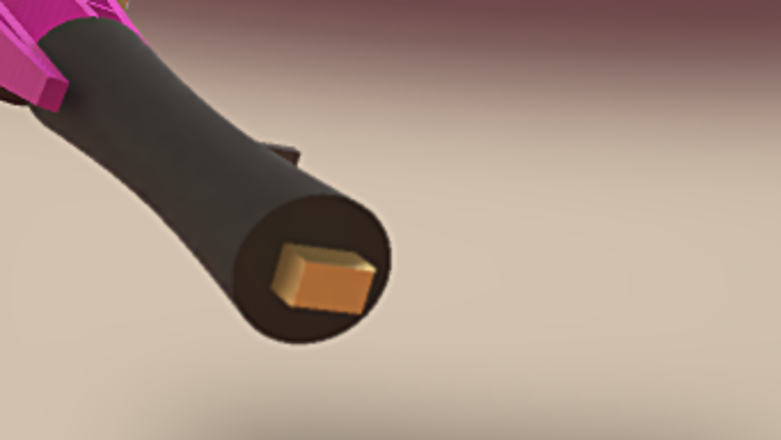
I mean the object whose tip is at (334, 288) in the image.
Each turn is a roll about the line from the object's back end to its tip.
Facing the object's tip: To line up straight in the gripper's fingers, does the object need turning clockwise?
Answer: Yes

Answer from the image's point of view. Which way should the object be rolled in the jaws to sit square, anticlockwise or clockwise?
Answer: Clockwise
